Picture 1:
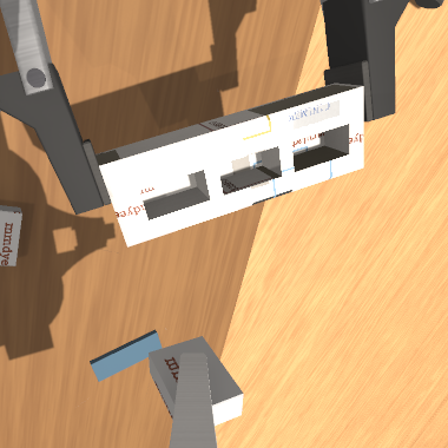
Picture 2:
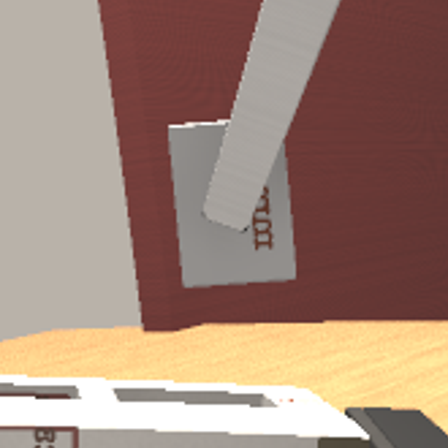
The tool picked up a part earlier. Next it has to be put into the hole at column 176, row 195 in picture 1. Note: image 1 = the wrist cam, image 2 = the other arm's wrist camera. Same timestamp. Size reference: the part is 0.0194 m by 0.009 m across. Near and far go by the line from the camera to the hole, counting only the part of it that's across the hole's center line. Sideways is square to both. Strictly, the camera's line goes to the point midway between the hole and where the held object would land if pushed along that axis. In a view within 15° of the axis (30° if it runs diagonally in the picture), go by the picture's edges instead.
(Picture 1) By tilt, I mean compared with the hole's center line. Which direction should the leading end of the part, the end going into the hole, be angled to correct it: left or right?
right
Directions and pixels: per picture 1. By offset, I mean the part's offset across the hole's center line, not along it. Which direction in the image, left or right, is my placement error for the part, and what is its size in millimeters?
Left, 22.7 mm
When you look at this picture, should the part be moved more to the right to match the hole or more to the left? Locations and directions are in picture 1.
right
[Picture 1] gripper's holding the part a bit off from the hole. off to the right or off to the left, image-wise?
to the left
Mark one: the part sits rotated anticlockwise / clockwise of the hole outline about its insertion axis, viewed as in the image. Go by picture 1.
clockwise
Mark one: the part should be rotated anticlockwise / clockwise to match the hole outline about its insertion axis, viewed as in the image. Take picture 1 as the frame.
anticlockwise
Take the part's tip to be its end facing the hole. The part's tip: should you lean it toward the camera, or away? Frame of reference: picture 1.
away
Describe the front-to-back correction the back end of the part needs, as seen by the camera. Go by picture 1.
Leaning toward the camera
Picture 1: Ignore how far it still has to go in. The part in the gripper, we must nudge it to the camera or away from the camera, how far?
To the camera, 46.8 mm.
